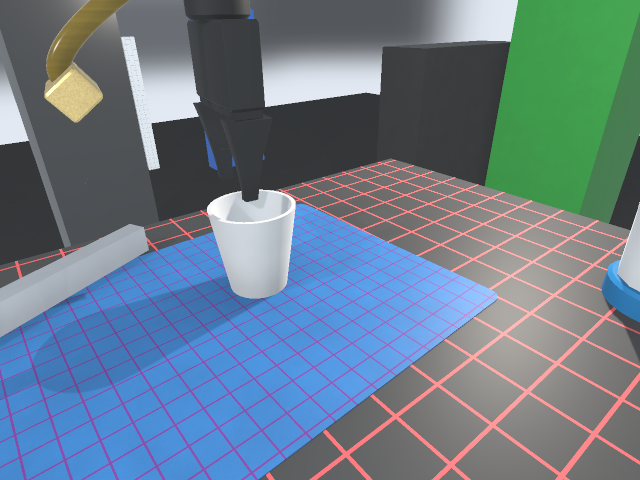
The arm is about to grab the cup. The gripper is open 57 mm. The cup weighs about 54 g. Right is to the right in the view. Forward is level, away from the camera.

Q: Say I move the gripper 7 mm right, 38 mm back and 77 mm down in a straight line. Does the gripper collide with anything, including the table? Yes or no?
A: Yes
